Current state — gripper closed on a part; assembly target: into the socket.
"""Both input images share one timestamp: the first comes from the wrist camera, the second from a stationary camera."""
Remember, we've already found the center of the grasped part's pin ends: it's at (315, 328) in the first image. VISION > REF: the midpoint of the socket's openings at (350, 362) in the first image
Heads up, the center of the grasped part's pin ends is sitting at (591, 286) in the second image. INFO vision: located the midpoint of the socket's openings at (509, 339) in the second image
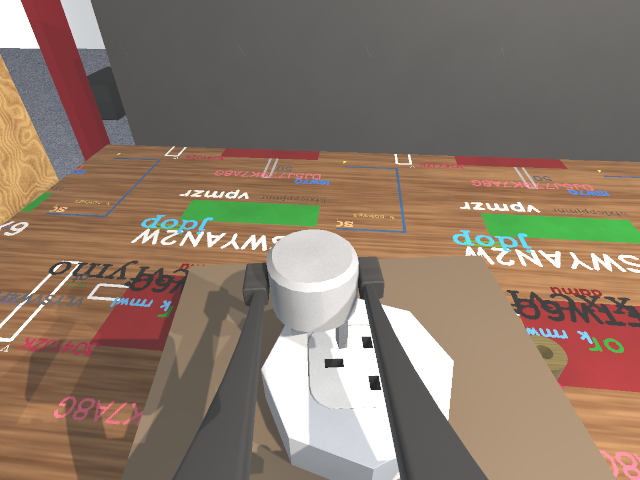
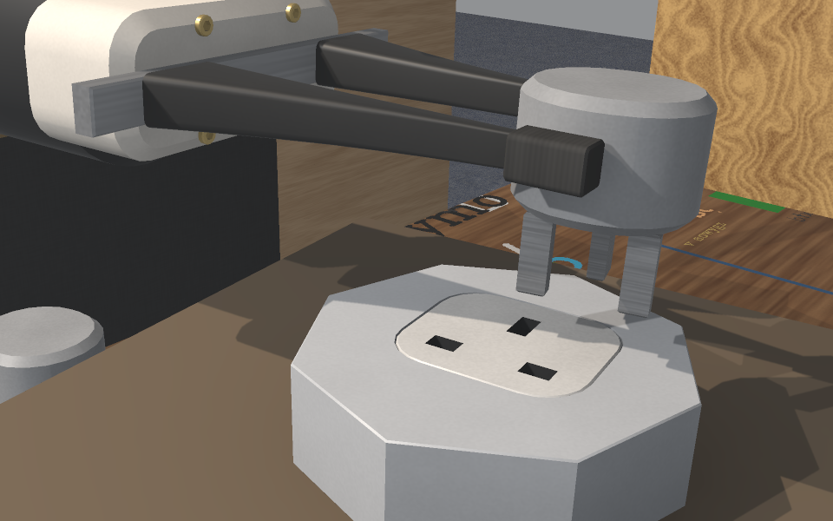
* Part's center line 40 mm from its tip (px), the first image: (312, 263)
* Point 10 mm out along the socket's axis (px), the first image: (351, 348)
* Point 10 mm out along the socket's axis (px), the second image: (512, 297)
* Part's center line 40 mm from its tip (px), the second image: (615, 108)
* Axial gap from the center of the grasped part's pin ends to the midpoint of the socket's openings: 10.1 mm
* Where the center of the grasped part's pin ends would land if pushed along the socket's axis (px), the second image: (587, 326)
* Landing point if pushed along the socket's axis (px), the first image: (316, 342)

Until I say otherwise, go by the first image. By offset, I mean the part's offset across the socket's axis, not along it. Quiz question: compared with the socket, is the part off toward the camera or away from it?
Away from it

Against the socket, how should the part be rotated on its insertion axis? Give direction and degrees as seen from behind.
Clockwise 9°

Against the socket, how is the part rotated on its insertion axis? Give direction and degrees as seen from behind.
Anticlockwise 9°

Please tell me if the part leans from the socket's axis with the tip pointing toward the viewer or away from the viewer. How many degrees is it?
Toward, 1 degree

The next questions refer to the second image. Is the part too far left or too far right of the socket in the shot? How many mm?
Right, 16.7 mm
